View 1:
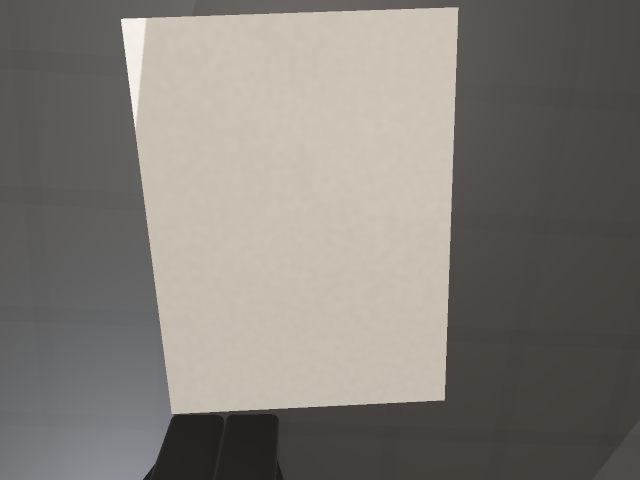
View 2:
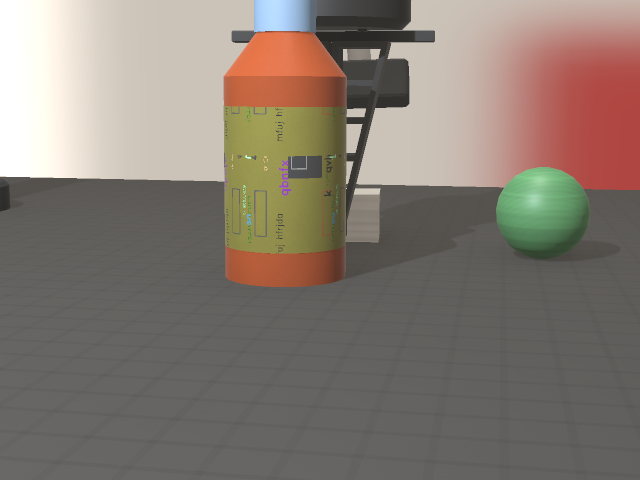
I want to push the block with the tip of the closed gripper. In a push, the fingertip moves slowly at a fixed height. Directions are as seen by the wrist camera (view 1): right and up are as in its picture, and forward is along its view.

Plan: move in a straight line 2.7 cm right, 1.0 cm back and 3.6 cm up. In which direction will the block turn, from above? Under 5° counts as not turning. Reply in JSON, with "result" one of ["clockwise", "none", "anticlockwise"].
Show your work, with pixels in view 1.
The push goes from (227, 473) to (431, 217).
In view 1, it goes mostly up.
The center of mass is at (300, 195). Projected to the push's height, it's at (300, 180).
The push's line passes right of the center of mass.
Pushing up, right of the center of mass, turns it counterclockwise.
Answer: {"result": "anticlockwise"}

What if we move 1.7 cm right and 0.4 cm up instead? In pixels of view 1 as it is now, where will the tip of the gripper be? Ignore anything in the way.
(345, 449)
